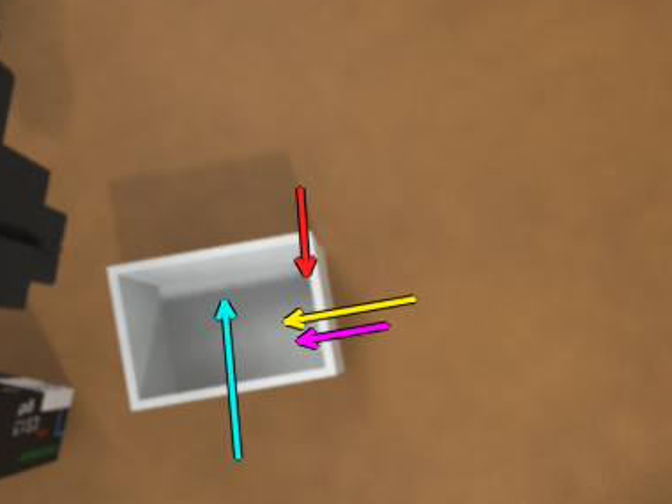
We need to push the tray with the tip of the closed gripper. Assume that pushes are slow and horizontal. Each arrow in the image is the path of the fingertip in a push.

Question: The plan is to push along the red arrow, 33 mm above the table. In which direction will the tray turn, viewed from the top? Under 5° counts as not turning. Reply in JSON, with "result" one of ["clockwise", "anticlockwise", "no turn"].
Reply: {"result": "clockwise"}
